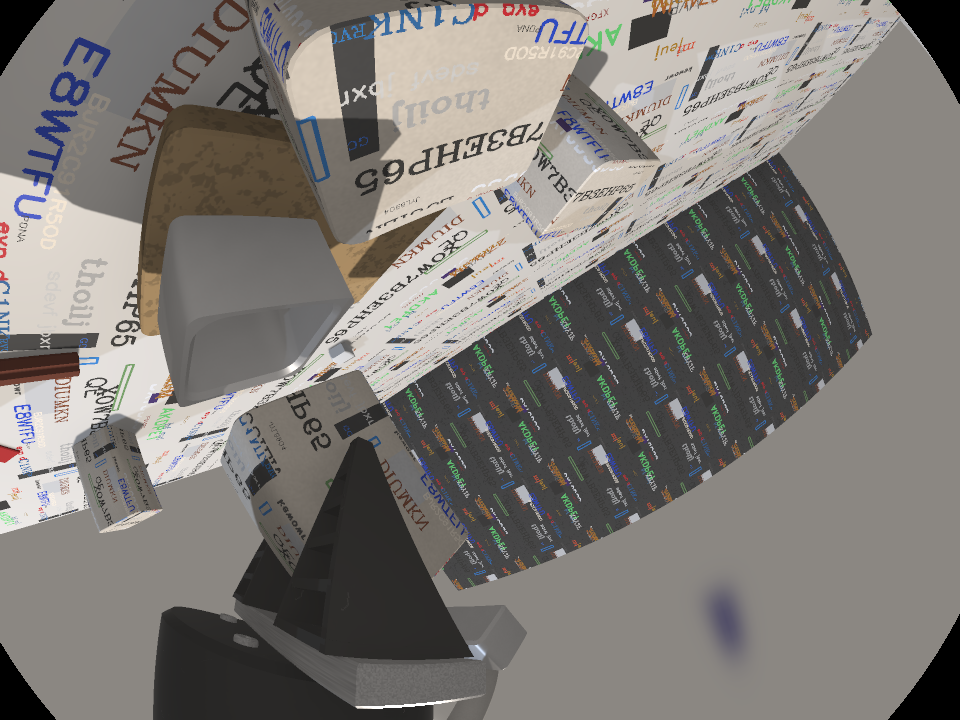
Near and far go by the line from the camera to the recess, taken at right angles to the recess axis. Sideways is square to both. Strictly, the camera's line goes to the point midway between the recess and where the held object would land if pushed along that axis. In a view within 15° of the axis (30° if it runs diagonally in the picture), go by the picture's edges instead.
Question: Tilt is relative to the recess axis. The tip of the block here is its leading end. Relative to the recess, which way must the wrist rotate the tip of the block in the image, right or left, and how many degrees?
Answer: Right, 3 degrees

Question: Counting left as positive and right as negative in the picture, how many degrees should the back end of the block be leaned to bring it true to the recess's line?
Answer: 3°

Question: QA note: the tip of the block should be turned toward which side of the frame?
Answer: Right
